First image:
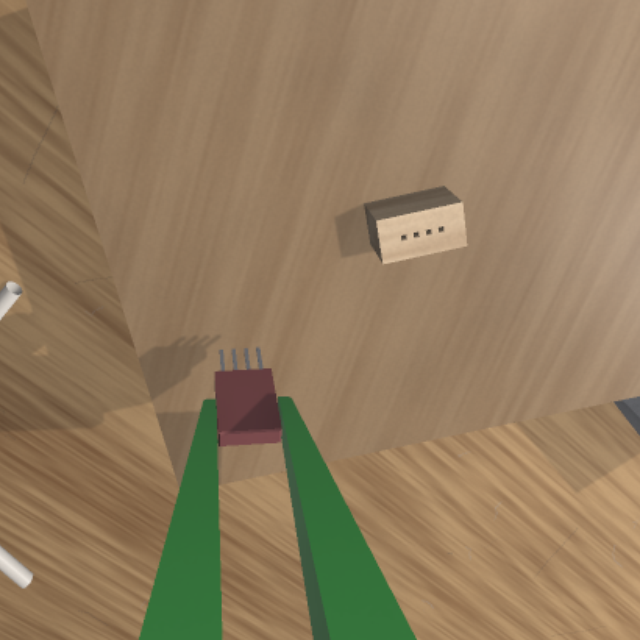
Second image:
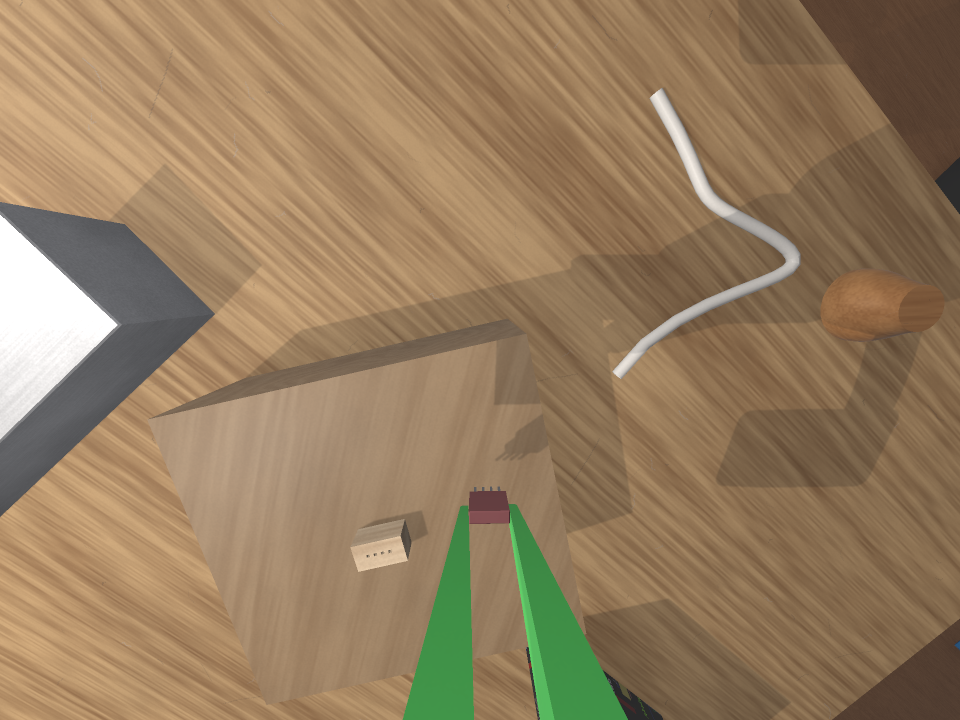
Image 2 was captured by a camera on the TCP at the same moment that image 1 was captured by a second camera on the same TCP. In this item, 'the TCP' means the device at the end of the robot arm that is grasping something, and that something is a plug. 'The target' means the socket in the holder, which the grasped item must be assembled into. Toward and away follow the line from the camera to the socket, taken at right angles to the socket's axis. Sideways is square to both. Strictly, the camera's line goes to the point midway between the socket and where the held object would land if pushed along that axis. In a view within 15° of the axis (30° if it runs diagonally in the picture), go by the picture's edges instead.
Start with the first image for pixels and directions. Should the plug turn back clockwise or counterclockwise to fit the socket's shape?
counterclockwise
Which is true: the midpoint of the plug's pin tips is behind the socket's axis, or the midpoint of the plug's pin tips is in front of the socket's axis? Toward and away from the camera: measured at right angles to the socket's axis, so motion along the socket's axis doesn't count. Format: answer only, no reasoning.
behind
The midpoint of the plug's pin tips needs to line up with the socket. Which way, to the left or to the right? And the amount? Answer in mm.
right, 43 mm
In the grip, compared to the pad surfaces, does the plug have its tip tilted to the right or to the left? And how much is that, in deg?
left, 2°
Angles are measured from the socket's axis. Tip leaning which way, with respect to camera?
Toward the camera.
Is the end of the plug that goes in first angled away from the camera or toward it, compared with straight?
toward
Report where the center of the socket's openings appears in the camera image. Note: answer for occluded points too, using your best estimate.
(422, 233)
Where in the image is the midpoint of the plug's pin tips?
(239, 349)
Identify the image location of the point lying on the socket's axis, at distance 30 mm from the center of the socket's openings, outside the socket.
(490, 313)
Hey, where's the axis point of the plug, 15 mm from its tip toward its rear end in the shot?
(246, 407)
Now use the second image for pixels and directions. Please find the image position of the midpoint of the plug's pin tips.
(487, 487)
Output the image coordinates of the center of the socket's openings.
(379, 554)
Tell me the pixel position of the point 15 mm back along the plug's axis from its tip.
(488, 507)
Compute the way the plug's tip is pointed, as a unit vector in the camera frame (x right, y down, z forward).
[-0.01, -0.04, 1.00]
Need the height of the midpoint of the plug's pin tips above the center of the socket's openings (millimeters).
2 mm
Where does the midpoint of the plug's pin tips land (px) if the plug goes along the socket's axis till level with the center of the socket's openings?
(486, 485)
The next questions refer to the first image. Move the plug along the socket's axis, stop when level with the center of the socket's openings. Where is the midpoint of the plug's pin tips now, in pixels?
(239, 344)
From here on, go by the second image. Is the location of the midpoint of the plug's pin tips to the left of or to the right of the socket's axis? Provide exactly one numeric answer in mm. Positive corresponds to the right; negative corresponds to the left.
33
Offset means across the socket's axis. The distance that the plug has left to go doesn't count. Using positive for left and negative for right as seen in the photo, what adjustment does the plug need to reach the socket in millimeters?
+33 mm
